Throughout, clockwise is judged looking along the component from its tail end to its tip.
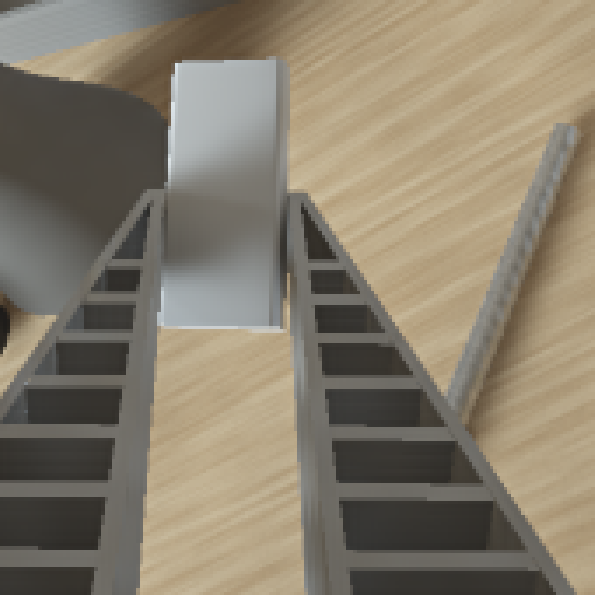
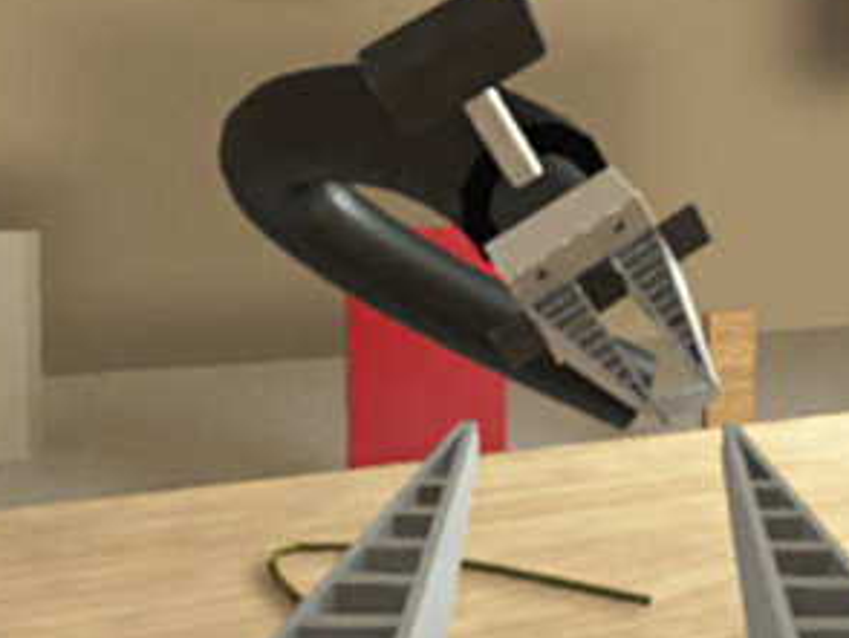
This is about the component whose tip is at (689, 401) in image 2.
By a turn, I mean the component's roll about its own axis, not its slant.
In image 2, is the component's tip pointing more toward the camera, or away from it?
Toward

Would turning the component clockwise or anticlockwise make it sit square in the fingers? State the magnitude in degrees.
Clockwise, 15°
